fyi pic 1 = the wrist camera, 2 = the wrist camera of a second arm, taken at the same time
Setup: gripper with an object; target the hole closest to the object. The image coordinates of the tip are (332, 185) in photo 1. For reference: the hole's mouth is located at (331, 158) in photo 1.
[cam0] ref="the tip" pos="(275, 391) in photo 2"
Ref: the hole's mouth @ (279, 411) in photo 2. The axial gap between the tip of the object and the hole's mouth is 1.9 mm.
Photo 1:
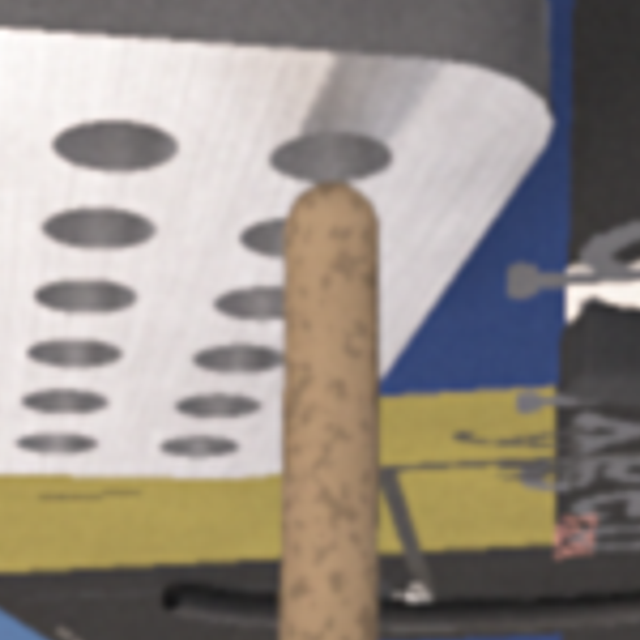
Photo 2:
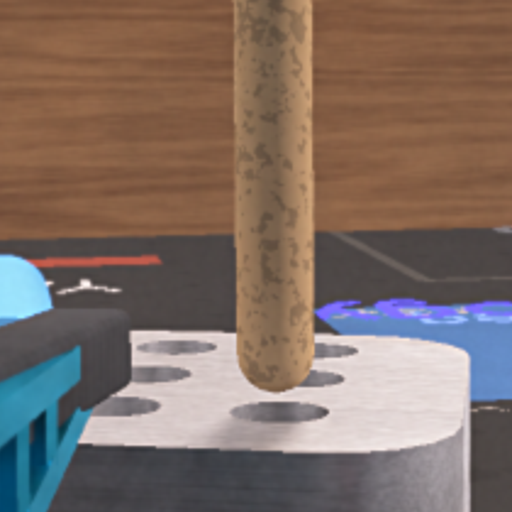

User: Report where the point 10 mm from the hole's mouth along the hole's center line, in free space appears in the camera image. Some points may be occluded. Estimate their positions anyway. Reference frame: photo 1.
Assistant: (335, 294)
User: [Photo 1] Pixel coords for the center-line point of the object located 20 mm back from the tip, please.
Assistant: (330, 459)
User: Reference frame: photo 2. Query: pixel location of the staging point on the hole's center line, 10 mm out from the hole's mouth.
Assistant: (278, 301)
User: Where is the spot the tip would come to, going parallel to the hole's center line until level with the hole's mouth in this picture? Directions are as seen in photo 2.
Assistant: (275, 412)
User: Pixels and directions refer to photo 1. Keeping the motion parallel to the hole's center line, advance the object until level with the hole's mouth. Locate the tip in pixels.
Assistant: (332, 160)
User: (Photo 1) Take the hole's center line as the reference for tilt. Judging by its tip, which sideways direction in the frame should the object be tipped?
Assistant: Left
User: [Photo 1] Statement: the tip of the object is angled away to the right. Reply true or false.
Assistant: true
